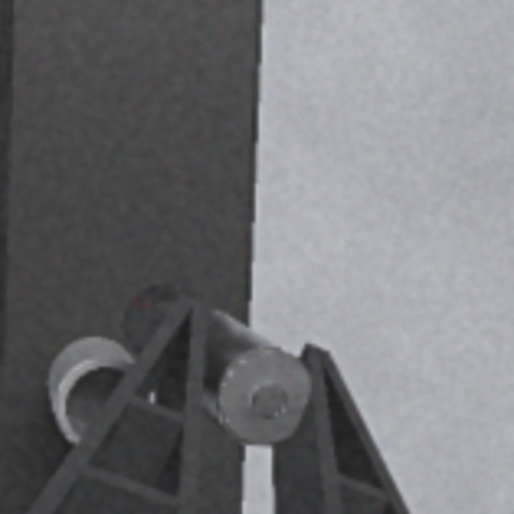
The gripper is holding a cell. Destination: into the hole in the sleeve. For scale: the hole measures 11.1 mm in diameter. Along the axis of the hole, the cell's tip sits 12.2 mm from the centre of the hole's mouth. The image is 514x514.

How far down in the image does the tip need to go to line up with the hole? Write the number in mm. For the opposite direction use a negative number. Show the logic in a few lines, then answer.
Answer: Tip at (161, 322), hole at (105, 406)
Gap along the axis ≈ 12.2 mm
Pushed straight in, it lands at (149, 310)
Its miss has a component of 94.2 px up in the image
Scale that way ≈ 7.05 px/mm
Offset = 94.2 / 7.05 = 13.4 mm
Answer: 13.4
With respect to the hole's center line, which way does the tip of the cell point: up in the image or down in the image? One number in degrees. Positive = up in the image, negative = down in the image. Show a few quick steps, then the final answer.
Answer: Tip at (161, 322)
30 mm back along its center line: (226, 369)
If it were straight, that would be at (197, 359)
The difference has a component of 11.4 px down in the image
At about 8.9 px/mm, that's 11.4 / 8.9 = 1.3 mm
Its back end leans asin(1.3 / 30) = 2° that way, so its tip points up in the image
Answer: 2
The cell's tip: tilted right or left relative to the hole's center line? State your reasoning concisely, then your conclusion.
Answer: Tip at (161, 322)
30 mm back along its center line: (226, 369)
If it were straight, that would be at (197, 359)
The difference has a component of 29.6 px right
At about 8.86 px/mm, that's 29.6 / 8.86 = 3.3 mm
Its back end leans asin(3.3 / 30) = 6° that way, so its tip points left
Answer: Left
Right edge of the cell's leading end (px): (198, 320)
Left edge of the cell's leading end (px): (124, 324)
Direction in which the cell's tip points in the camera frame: [-0.28, -0.12, 0.95]
